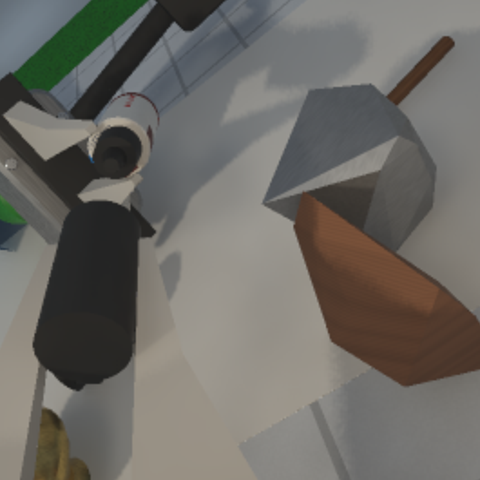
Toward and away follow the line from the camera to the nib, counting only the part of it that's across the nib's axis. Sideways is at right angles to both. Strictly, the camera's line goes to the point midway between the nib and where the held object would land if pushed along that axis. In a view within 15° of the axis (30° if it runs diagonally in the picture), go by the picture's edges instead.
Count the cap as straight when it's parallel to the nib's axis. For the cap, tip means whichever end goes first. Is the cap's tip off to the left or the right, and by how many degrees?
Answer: The left, 7°

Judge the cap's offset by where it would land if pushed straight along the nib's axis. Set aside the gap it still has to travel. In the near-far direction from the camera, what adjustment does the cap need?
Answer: Move it nearer the camera.

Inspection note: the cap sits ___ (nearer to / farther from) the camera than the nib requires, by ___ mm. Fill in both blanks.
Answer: Farther from, 7 mm

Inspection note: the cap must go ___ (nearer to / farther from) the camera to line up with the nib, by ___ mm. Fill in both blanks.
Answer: Nearer to, 7 mm

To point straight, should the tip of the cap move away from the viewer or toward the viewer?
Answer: away

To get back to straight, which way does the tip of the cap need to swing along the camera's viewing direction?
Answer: Away from the camera

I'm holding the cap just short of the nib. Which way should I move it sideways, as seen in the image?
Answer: Left.
